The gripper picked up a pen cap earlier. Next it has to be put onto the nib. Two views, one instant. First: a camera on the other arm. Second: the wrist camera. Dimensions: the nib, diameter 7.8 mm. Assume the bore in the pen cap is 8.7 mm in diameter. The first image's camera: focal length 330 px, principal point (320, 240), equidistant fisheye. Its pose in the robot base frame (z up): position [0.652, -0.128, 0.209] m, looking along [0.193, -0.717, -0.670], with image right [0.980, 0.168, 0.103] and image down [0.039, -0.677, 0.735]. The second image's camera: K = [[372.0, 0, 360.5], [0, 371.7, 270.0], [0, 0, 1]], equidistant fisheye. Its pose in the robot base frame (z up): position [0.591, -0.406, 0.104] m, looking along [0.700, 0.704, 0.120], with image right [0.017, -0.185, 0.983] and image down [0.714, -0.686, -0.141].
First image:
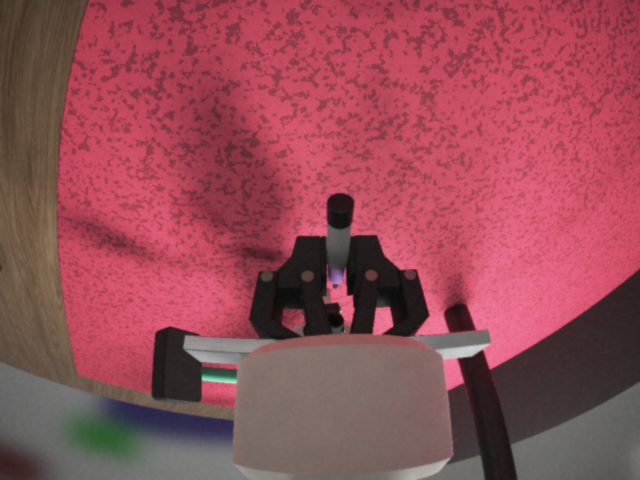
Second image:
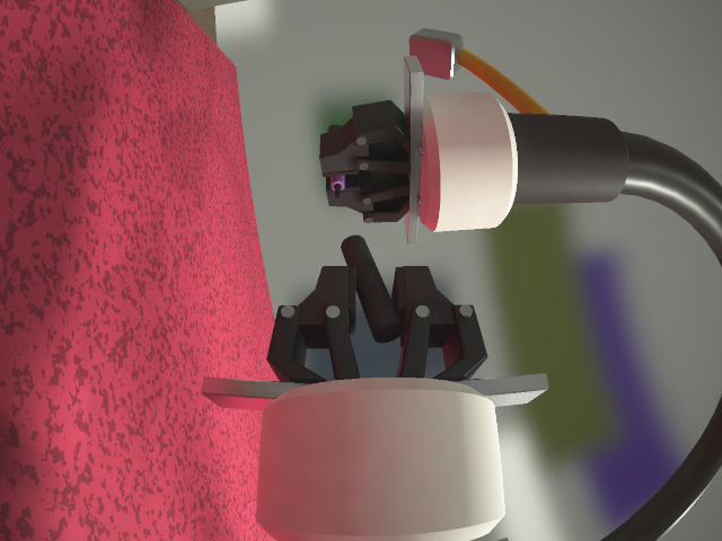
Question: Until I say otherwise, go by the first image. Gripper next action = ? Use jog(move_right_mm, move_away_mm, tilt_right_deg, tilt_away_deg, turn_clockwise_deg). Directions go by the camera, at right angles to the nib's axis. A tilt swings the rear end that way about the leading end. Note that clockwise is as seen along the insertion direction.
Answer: jog(-1.0, 5.2, 9, 13, 0)
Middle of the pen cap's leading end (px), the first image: (334, 319)
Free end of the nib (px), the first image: (335, 286)
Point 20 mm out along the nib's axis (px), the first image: (333, 304)
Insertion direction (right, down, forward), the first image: [-0.01, -0.59, -0.81]
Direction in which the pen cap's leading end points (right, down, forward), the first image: [0.16, -0.74, -0.66]
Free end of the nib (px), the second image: (338, 199)
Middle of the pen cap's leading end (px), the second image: (353, 244)
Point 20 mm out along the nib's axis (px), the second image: (340, 230)
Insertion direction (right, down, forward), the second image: [-0.07, -0.82, 0.57]
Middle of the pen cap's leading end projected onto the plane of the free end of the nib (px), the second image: (349, 198)
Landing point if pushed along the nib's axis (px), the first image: (336, 296)
